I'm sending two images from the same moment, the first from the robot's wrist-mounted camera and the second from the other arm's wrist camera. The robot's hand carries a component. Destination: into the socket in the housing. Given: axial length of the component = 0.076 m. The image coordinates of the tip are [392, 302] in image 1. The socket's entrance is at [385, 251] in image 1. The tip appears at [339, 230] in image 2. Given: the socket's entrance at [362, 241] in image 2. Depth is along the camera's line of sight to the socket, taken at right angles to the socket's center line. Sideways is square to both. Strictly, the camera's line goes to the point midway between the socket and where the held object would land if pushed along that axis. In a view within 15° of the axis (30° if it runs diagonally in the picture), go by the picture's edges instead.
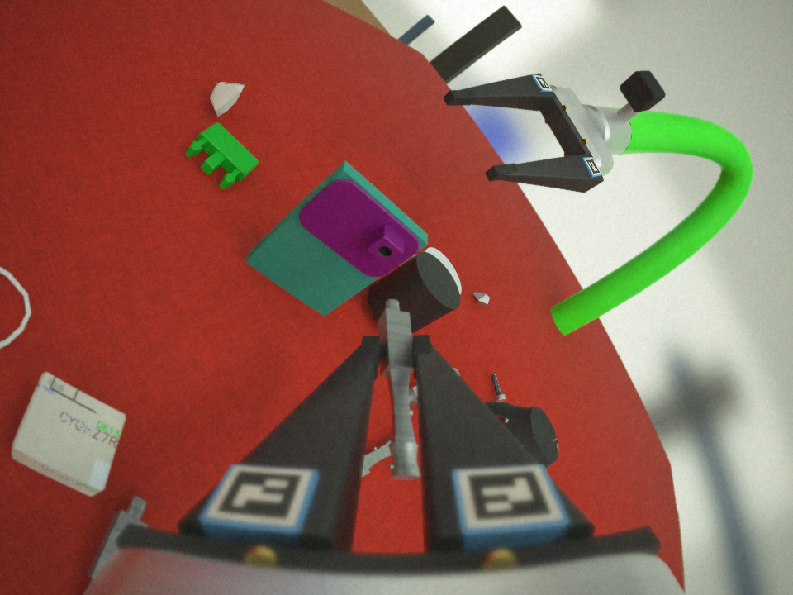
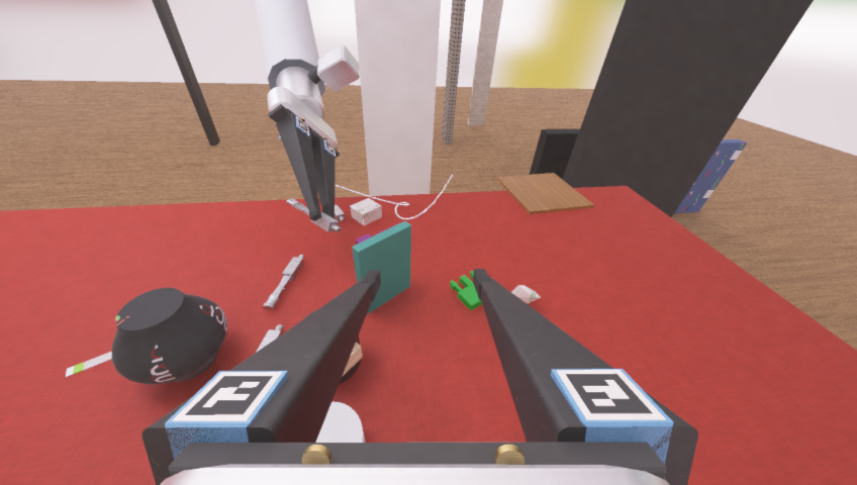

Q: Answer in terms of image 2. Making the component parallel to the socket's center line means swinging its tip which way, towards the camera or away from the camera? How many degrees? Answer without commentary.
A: Towards, 4 degrees
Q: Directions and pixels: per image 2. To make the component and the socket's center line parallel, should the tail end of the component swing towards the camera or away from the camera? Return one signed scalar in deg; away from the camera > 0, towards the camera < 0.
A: 4
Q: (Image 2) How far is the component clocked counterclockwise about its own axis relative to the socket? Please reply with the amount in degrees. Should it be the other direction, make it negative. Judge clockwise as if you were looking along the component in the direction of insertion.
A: 24
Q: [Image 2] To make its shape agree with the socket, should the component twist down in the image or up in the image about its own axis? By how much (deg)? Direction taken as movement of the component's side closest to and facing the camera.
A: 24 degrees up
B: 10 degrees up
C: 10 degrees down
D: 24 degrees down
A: D
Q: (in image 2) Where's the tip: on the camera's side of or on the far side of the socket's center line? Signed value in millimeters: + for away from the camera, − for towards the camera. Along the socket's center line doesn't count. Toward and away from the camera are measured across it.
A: -3.5
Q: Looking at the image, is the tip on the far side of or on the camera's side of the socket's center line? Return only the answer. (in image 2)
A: Camera's side
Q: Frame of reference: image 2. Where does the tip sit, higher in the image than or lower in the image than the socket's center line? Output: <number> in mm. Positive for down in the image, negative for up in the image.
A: 5.1
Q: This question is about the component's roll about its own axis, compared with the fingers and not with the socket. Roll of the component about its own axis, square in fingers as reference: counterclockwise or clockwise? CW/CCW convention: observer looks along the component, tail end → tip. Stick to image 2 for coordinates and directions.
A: Clockwise
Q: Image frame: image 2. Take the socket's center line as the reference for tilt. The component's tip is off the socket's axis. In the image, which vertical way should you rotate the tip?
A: Down
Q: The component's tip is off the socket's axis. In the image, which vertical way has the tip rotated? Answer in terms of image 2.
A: Up
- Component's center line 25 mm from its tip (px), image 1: [396, 351]
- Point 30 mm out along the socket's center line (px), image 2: [344, 227]
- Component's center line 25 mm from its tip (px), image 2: [322, 219]
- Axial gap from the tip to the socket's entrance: 28.6 mm
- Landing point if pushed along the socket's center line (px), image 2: [356, 244]
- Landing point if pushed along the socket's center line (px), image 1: [394, 258]
